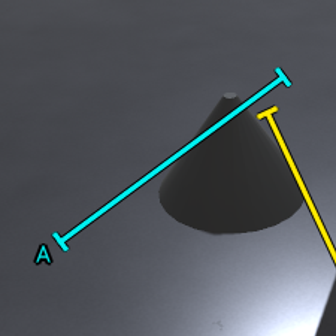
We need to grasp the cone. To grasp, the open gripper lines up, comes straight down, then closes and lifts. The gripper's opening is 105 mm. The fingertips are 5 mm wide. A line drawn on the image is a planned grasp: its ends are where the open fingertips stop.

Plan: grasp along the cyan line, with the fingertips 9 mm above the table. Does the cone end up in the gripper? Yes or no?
No
